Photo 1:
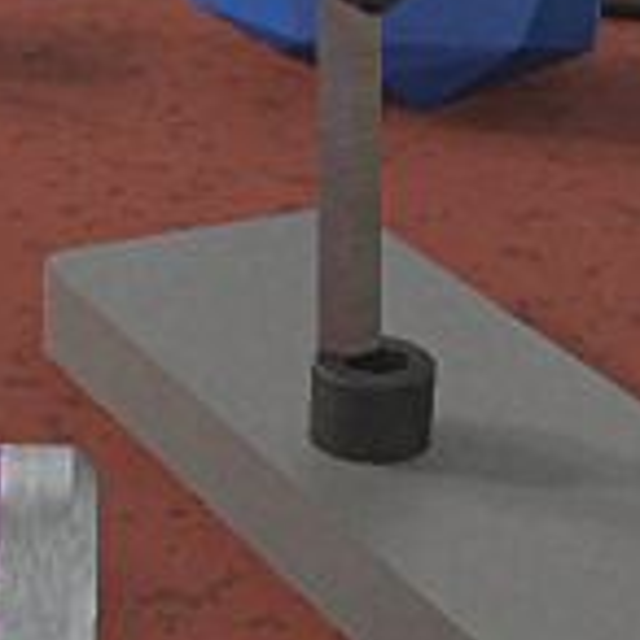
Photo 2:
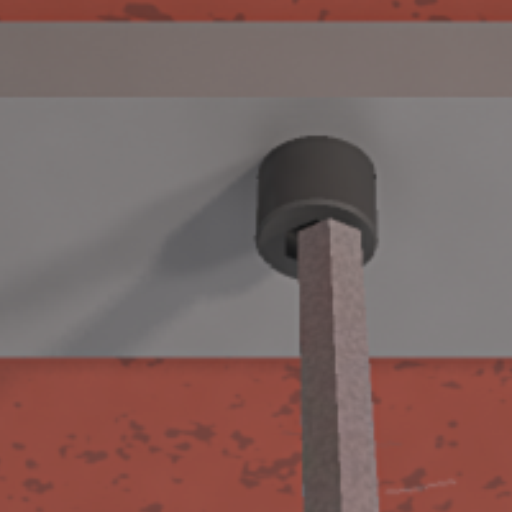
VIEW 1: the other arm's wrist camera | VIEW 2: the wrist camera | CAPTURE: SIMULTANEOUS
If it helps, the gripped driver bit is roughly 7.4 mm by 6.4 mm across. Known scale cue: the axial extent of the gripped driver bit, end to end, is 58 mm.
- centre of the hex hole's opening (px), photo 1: (375, 359)
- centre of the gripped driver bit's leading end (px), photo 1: (349, 344)
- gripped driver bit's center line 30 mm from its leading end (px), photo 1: (349, 73)
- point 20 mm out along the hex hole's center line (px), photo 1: (387, 181)
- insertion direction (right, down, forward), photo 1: [-0.06, 0.96, 0.27]
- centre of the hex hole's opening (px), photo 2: (316, 244)
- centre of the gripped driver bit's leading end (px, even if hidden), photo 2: (329, 240)
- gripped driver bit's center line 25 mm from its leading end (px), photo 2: (338, 466)
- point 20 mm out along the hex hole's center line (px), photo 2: (316, 422)
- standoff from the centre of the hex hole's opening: 1.6 mm
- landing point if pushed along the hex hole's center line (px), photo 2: (328, 228)
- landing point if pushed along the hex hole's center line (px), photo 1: (348, 358)

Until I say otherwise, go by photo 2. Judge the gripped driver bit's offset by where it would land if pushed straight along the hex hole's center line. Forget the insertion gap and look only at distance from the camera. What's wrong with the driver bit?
Too close to the camera.

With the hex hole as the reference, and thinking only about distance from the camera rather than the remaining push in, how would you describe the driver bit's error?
Closer to the camera than the target

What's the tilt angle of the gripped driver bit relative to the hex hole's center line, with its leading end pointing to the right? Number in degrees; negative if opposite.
-2

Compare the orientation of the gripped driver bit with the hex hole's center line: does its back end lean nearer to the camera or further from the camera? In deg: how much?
nearer, 3°

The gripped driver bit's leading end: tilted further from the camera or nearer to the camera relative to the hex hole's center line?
further

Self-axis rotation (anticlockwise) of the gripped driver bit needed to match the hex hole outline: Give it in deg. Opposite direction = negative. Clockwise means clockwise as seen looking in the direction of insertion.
0

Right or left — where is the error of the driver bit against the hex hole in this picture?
Right

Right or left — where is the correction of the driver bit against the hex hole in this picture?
Left
